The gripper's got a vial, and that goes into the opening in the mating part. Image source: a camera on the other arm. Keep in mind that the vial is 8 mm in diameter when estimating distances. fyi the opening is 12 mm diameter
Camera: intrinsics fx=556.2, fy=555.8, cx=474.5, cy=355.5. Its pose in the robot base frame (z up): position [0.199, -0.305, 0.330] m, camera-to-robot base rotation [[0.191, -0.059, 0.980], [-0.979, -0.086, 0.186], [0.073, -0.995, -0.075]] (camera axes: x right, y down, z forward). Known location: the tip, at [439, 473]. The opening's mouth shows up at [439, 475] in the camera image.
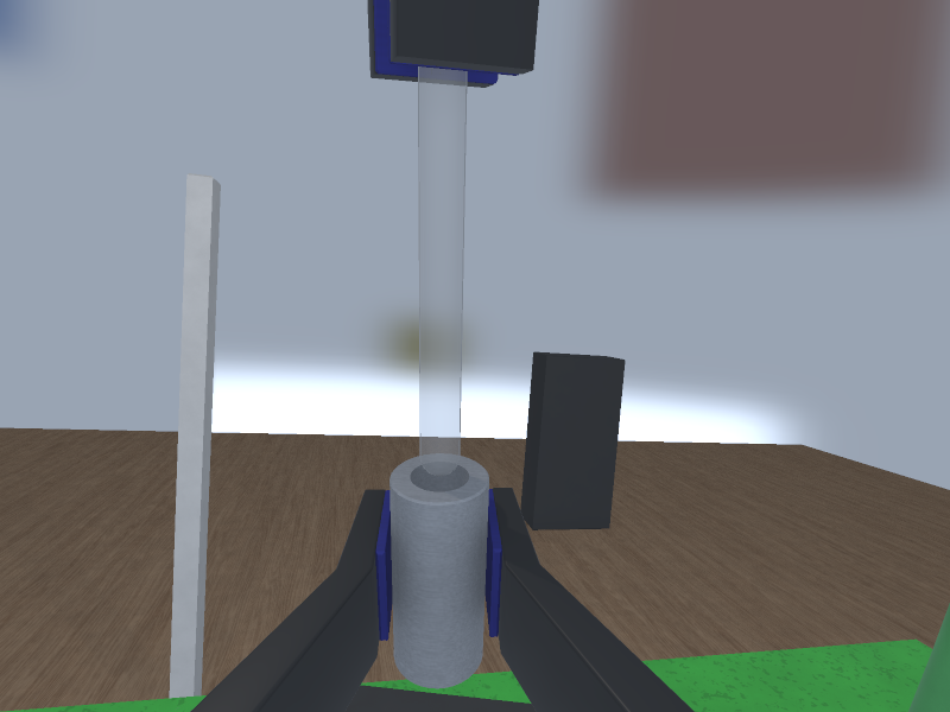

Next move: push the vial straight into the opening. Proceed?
Yes. It's lined up and straight, so guide it straight in.

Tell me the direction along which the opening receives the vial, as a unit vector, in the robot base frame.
[0.24, 0.00, -0.97]

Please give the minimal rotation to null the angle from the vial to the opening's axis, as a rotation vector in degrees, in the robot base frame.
[0, 0, 0]

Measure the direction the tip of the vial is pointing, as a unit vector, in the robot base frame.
[0.24, 0.00, -0.97]
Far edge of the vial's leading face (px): [439, 468]
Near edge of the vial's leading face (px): [439, 477]
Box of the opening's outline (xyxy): [410, 461, 469, 491]
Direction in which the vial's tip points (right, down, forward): [-0.03, 0.95, 0.30]
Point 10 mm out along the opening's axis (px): [440, 431]

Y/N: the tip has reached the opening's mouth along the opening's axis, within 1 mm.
Yes
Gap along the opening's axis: 0.6 mm
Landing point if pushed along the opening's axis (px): [439, 475]
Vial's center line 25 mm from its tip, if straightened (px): [440, 356]
